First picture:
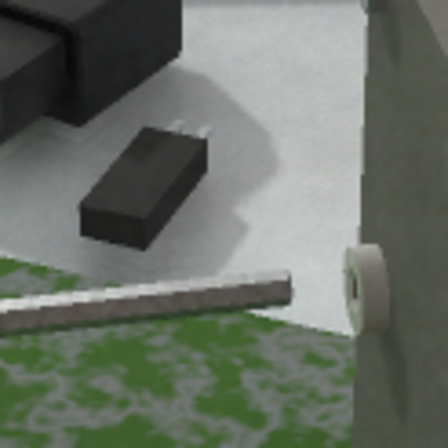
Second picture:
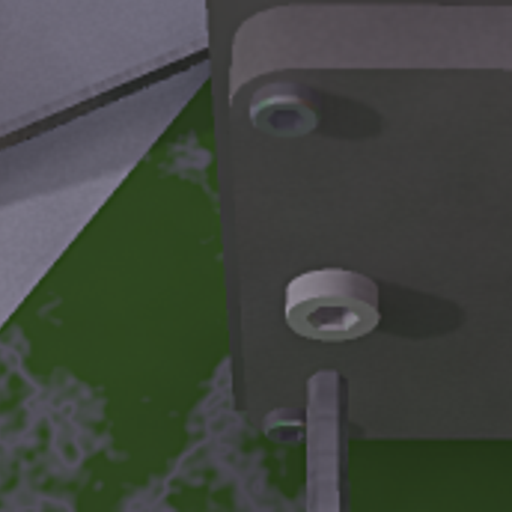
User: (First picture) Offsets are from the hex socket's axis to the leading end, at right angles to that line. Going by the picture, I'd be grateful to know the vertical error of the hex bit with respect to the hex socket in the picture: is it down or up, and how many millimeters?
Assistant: Up, 1.2 mm
